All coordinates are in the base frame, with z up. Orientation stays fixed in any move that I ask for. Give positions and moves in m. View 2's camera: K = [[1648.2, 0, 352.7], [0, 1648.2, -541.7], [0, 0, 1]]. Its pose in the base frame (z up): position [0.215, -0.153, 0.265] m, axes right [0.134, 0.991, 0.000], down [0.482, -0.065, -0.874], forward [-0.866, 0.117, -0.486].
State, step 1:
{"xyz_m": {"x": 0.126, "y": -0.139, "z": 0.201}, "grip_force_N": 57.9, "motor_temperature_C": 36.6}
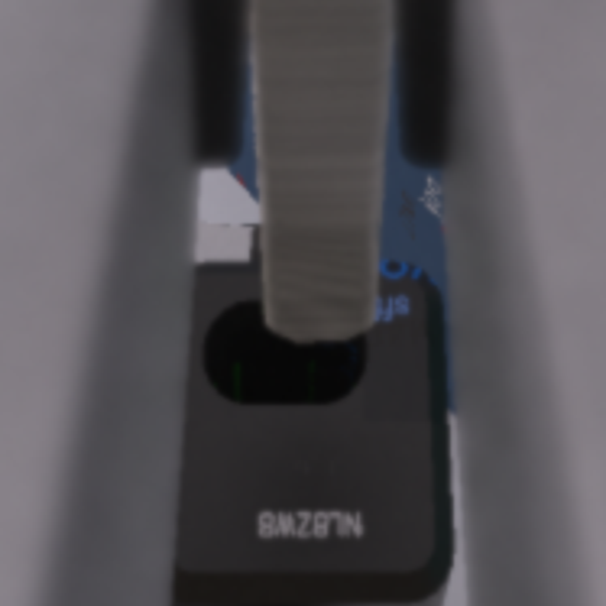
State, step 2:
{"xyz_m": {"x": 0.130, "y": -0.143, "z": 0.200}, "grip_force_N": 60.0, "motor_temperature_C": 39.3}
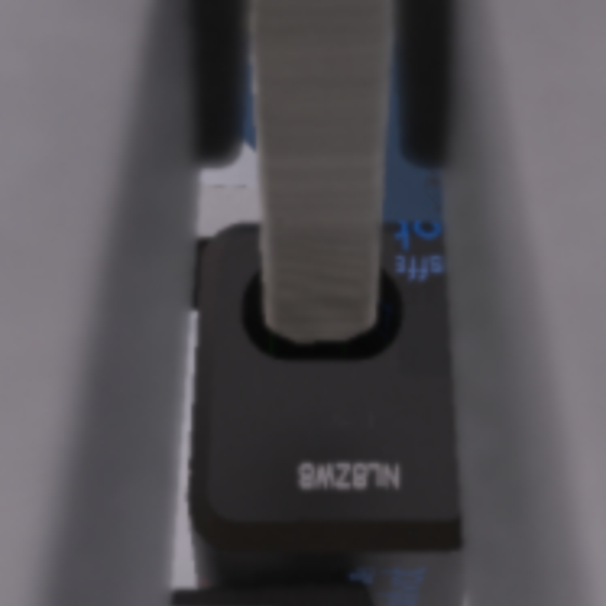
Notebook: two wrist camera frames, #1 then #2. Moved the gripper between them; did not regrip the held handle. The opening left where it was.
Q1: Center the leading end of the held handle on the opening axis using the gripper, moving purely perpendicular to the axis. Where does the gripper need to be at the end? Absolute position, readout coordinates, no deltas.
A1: {"x": 0.121, "y": -0.141, "z": 0.202}
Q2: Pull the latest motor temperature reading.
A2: 39.3 C
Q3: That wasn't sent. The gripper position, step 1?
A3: {"x": 0.126, "y": -0.139, "z": 0.201}
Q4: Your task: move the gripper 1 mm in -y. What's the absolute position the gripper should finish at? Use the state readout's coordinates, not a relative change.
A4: {"x": 0.130, "y": -0.144, "z": 0.200}
